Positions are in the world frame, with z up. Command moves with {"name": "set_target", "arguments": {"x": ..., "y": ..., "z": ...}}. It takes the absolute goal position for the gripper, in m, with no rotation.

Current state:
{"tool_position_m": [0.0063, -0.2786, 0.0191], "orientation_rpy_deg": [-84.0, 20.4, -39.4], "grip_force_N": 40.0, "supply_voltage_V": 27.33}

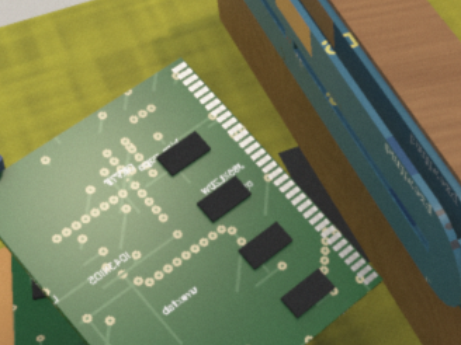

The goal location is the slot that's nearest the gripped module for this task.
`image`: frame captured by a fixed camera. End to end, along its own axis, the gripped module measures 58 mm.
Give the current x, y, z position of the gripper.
[0.0063, -0.2786, 0.0191]
